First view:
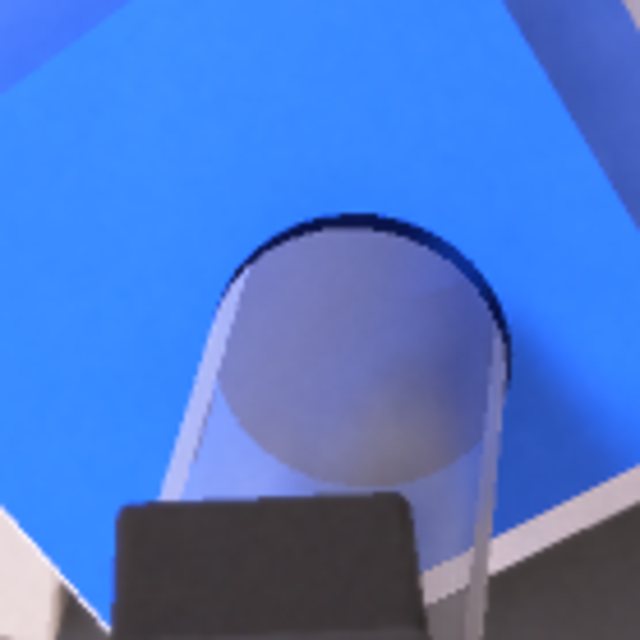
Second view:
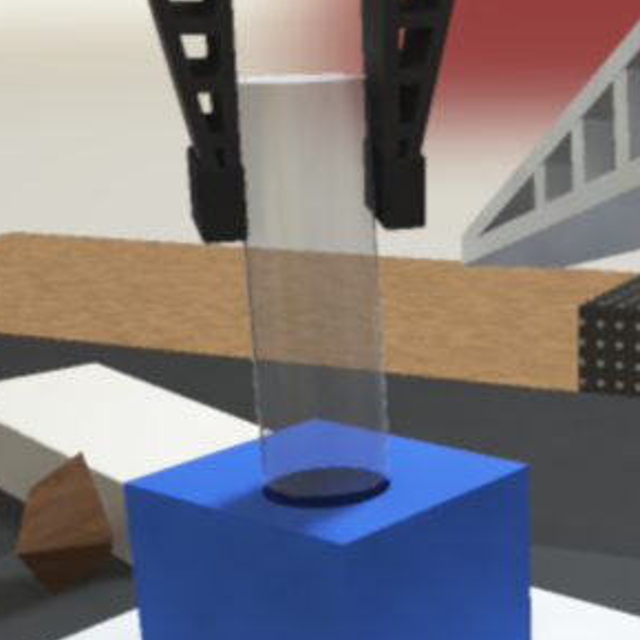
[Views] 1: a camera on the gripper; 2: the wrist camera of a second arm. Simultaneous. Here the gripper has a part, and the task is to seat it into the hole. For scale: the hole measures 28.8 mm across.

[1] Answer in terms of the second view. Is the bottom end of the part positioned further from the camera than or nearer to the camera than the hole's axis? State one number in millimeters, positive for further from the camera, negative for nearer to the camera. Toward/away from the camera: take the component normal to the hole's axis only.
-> 0.2
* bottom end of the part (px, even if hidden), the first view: (357, 365)
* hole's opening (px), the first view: (360, 358)
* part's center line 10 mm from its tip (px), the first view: (346, 422)
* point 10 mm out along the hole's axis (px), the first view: (350, 413)
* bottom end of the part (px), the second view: (327, 479)
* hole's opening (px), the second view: (326, 487)
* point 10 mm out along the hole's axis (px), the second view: (323, 444)
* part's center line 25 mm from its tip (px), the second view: (319, 370)
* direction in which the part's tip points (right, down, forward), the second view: [0.02, 0.95, 0.31]
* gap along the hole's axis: 1.8 mm
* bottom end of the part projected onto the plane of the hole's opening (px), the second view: (327, 486)
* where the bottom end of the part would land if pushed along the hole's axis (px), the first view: (359, 355)
